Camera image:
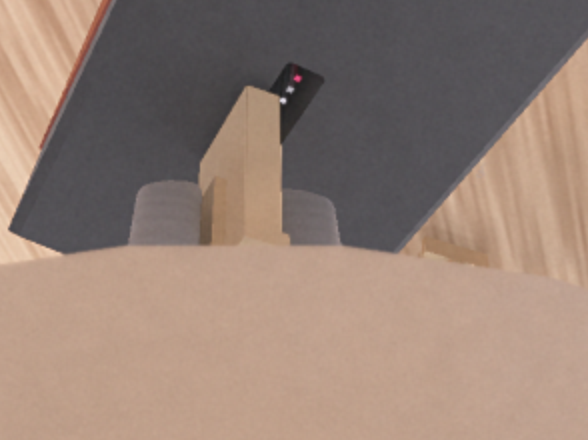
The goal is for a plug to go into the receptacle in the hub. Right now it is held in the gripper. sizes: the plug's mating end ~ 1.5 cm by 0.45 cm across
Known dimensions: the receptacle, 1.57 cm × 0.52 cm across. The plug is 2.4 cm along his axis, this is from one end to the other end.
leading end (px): [238, 130]
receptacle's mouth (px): [278, 113]
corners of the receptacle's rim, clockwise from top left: [288, 60], [327, 78], [269, 162], [232, 146]
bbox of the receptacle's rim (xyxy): [232, 60, 327, 162]
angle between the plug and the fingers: 14°
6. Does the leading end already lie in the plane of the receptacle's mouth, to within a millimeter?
yes
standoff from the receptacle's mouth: 0.6 mm
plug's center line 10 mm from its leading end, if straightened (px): [228, 185]
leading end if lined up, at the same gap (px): [278, 116]
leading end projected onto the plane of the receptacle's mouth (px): [239, 127]
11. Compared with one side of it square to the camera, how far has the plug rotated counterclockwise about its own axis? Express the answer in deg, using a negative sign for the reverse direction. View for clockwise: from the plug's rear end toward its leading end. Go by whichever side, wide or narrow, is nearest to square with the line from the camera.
-23
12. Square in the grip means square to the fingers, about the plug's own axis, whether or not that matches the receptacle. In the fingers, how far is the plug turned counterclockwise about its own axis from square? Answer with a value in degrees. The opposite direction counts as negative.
-19
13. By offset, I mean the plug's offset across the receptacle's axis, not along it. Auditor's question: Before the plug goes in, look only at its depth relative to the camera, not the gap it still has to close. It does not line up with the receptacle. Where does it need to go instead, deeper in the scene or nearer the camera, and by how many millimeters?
Nearer the camera, 3.2 mm
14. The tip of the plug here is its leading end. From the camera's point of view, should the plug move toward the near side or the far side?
Toward the near side.
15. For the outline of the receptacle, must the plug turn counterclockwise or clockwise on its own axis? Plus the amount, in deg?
1° clockwise
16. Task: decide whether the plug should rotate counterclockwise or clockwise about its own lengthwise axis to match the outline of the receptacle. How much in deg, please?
1° clockwise
